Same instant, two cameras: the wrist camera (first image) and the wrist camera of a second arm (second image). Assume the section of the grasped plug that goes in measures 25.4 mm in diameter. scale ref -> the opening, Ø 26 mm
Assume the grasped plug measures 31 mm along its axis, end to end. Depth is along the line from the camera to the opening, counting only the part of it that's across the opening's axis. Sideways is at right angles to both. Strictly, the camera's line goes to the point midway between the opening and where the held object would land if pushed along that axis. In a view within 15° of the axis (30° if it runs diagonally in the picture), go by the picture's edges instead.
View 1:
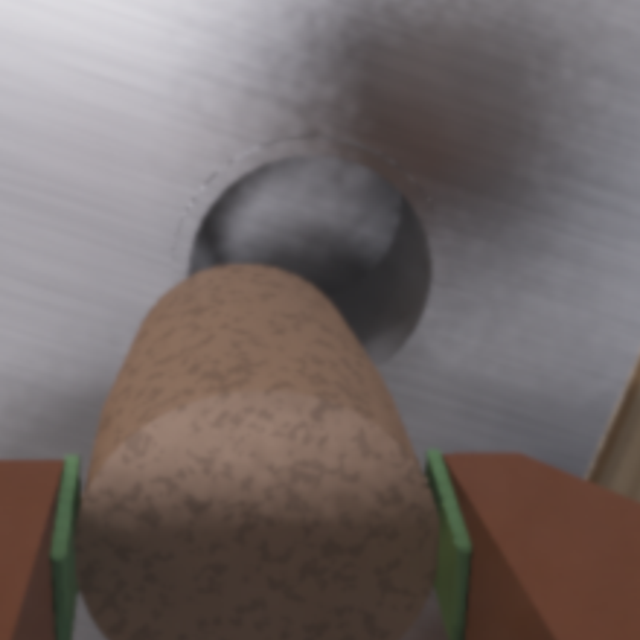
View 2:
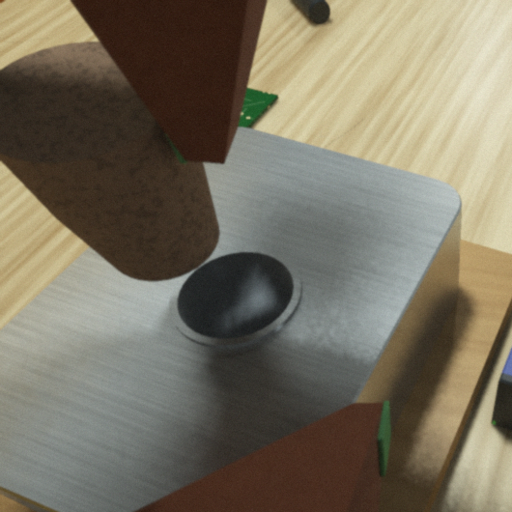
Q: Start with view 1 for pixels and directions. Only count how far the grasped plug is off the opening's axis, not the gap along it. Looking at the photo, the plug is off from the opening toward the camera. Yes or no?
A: No
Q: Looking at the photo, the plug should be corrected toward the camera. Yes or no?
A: Yes
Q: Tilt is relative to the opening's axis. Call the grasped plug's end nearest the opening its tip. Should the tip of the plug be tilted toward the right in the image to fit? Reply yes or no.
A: yes
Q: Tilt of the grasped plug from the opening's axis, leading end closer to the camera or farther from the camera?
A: closer
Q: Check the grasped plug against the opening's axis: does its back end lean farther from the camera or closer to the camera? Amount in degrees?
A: farther, 5°
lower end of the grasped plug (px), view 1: (242, 367)
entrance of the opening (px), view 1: (310, 275)
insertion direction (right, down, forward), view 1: [-0.01, -0.32, 0.95]
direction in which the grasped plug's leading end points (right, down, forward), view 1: [-0.05, -0.41, 0.91]
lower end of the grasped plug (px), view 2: (164, 238)
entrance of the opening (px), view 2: (236, 292)
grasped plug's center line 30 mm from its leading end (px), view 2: (80, 106)
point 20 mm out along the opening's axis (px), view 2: (204, 228)
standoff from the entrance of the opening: 19.8 mm
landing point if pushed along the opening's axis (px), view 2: (201, 301)
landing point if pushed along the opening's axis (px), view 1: (242, 302)
